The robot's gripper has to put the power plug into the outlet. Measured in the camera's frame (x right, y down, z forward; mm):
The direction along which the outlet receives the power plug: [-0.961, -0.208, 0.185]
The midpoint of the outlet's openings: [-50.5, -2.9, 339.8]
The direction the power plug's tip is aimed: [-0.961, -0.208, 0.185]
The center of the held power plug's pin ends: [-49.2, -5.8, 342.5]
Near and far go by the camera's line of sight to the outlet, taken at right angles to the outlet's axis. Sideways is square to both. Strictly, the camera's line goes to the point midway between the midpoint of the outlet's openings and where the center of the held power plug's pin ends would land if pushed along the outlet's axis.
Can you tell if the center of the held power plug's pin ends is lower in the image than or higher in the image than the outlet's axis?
Higher

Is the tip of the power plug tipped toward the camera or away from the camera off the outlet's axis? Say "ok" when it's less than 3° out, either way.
ok

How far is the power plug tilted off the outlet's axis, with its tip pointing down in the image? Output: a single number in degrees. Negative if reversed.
0

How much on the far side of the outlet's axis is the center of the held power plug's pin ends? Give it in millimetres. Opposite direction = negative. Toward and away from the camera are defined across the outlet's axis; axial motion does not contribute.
2.7
